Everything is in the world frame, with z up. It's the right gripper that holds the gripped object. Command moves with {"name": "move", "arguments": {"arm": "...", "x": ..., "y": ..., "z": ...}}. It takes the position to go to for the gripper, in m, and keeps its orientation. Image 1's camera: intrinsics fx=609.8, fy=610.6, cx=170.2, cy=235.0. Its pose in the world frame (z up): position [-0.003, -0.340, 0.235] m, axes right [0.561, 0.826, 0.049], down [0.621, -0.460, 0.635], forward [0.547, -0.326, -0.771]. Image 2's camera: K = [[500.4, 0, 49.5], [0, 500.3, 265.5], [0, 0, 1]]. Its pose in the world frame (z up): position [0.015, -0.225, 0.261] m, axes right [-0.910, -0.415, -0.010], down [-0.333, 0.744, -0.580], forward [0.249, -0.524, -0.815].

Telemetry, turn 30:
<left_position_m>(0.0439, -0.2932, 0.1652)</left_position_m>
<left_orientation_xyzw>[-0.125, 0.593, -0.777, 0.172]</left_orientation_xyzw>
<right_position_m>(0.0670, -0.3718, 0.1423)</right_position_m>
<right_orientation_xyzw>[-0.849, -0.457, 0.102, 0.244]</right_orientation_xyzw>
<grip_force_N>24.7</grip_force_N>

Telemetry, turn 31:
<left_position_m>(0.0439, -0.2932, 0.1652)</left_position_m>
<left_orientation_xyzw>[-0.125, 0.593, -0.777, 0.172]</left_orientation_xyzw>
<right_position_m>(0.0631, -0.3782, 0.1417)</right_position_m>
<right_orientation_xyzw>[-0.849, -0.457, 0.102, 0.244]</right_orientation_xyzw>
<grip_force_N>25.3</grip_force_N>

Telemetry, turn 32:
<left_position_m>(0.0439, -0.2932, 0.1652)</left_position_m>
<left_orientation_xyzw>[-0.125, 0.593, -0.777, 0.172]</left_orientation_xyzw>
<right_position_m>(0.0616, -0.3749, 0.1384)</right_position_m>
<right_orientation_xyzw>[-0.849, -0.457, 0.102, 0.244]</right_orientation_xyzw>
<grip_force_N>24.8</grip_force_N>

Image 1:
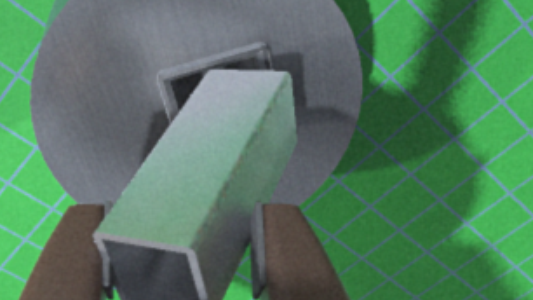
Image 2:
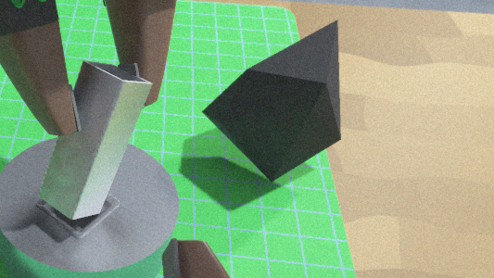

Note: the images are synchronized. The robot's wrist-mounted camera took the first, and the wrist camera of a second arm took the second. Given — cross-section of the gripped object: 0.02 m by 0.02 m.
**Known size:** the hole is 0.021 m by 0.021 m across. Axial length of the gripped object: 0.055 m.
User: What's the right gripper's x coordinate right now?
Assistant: 0.0616 m

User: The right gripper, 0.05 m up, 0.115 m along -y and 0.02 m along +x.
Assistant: {"name": "move", "arguments": {"arm": "right", "x": 0.0816, "y": -0.4899, "z": 0.1884}}

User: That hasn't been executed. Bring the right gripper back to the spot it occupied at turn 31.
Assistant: {"name": "move", "arguments": {"arm": "right", "x": 0.0631, "y": -0.3782, "z": 0.1417}}

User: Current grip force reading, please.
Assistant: 24.8 N

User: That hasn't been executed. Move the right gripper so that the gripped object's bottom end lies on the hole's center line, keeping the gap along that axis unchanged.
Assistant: {"name": "move", "arguments": {"arm": "right", "x": 0.0606, "y": -0.3817, "z": 0.1384}}
